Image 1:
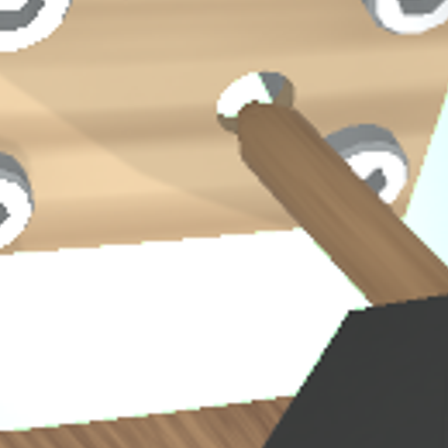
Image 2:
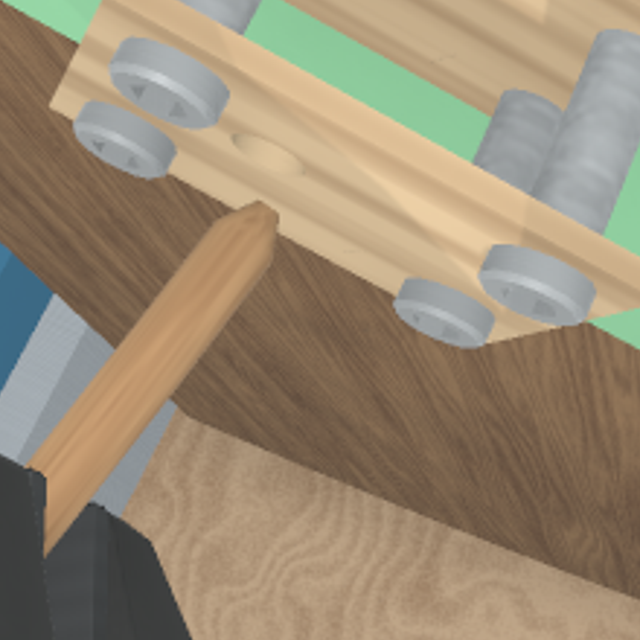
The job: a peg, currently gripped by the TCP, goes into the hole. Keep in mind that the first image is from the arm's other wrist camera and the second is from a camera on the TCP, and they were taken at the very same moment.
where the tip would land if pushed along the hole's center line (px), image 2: (285, 173)
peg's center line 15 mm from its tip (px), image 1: (393, 269)
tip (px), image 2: (268, 208)
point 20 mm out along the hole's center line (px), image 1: (386, 349)
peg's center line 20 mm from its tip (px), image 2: (66, 470)
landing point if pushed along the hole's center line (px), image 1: (235, 84)

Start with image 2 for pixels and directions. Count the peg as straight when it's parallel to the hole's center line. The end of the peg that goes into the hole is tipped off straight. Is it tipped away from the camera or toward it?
toward

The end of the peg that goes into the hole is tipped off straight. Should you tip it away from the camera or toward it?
away

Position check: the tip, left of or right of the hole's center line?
right

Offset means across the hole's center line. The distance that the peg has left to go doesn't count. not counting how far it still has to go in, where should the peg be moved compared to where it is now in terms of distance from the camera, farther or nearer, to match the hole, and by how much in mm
nearer, 1.8 mm

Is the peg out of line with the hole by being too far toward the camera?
No
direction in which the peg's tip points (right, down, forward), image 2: [0.60, -0.76, 0.24]
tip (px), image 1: (249, 112)
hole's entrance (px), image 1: (256, 103)
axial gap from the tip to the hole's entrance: 2.5 mm

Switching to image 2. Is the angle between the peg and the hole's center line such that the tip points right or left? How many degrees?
right, 10 deg

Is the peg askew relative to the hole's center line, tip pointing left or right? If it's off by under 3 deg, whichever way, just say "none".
right
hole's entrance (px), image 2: (268, 155)
